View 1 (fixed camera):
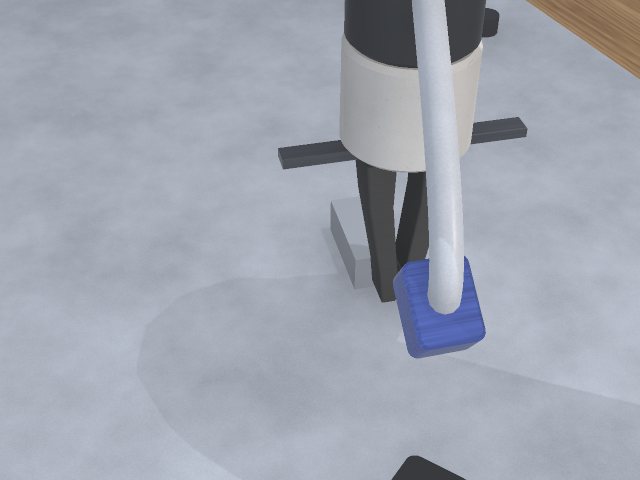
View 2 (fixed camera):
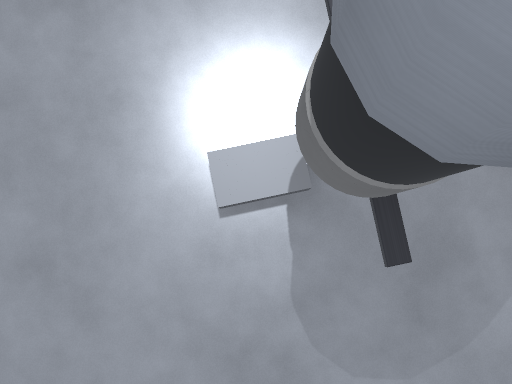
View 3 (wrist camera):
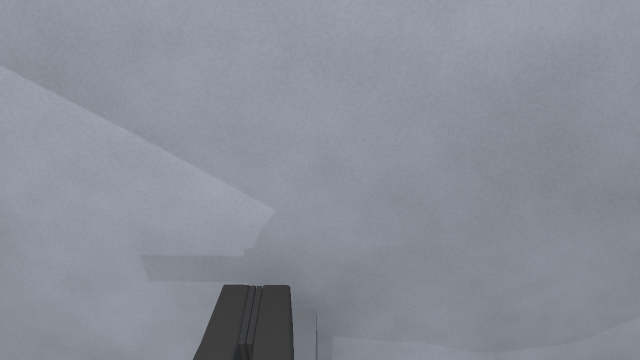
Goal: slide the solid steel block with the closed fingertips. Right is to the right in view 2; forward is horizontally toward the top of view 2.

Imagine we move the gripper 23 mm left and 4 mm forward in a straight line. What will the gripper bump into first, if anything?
The solid steel block
